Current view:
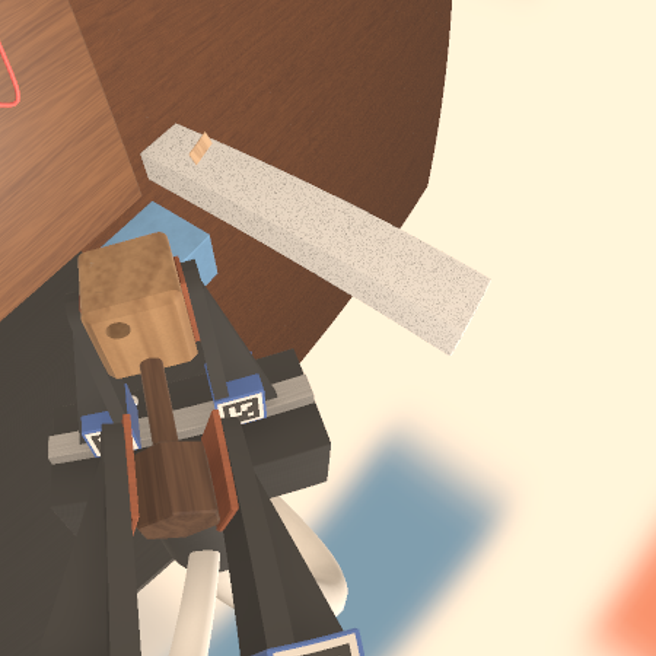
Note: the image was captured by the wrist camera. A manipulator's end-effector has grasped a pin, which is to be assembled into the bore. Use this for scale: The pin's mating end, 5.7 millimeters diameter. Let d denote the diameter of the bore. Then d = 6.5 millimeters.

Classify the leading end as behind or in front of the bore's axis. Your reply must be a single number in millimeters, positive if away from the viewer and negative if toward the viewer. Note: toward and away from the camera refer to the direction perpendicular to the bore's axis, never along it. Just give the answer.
1.3
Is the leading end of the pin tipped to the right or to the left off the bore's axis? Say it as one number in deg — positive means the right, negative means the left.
-1.1
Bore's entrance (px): (118, 330)
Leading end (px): (151, 364)
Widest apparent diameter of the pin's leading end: 24 px
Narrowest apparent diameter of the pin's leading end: 13 px
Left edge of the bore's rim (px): (105, 332)
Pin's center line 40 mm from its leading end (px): (179, 521)
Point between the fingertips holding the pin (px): (167, 426)
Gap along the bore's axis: 11.1 mm
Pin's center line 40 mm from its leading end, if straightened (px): (175, 520)
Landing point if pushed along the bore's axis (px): (145, 330)
